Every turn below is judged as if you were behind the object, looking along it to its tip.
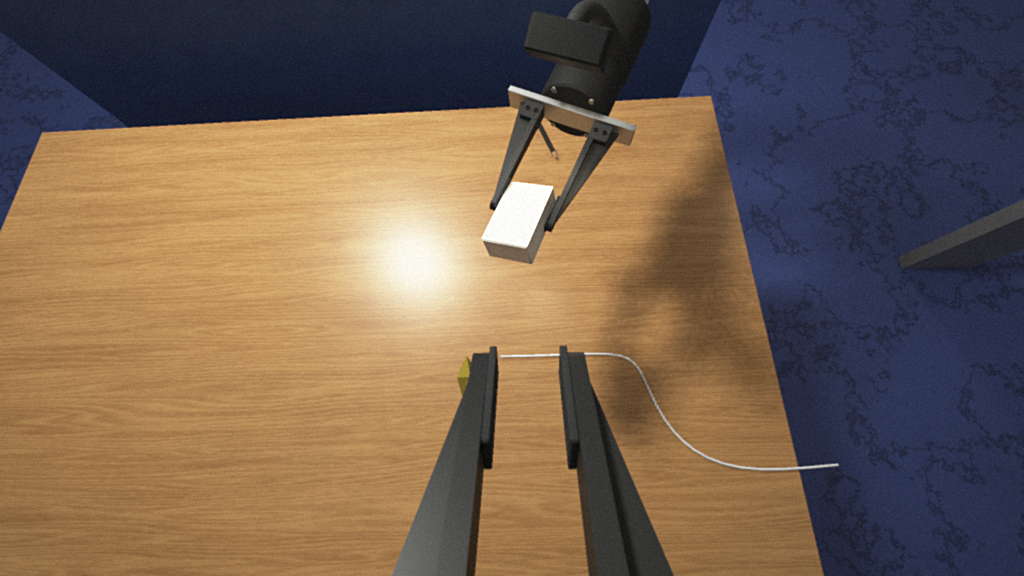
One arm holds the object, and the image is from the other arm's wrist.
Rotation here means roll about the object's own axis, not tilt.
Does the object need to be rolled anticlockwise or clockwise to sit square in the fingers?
Anticlockwise

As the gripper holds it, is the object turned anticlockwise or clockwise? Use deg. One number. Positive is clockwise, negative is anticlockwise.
14

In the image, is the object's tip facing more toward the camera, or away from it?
Toward
